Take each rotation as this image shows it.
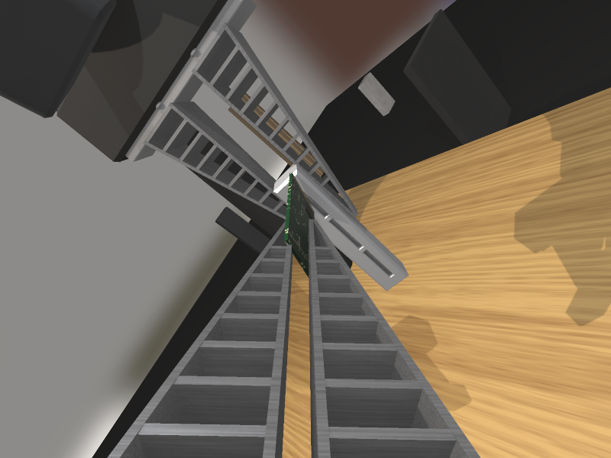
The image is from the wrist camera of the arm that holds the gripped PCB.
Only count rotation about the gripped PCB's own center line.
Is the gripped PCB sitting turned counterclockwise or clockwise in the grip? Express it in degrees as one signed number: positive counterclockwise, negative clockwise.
28
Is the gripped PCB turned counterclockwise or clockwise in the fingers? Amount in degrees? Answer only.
28 degrees counterclockwise
